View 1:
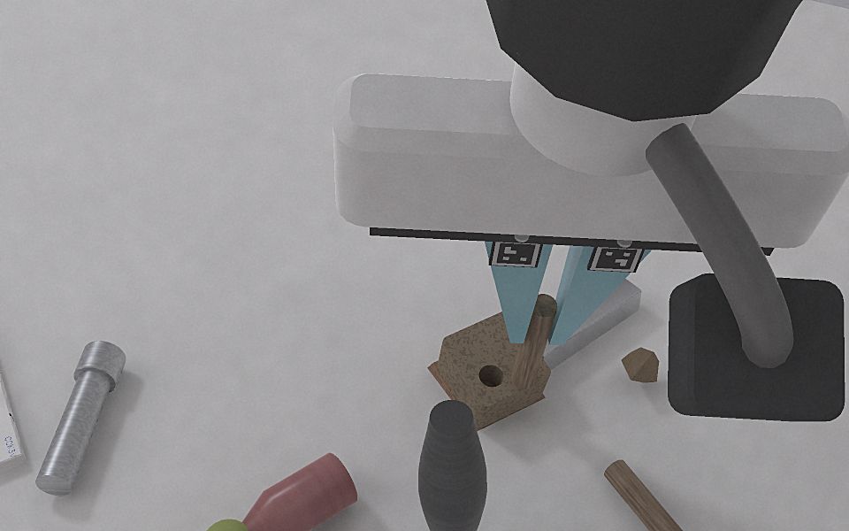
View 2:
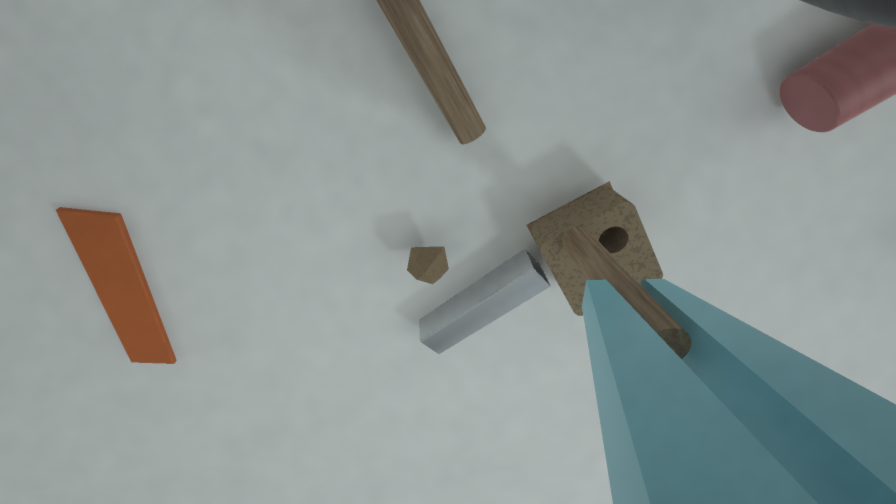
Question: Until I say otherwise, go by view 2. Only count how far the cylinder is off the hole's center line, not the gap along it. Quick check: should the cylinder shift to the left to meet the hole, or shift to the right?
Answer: It should shift to the right.
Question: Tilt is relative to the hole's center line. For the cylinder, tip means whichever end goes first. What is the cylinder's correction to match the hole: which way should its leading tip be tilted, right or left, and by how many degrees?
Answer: Right, 3 degrees
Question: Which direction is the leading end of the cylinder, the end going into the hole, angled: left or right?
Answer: left
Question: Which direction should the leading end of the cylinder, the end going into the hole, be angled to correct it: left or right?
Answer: right
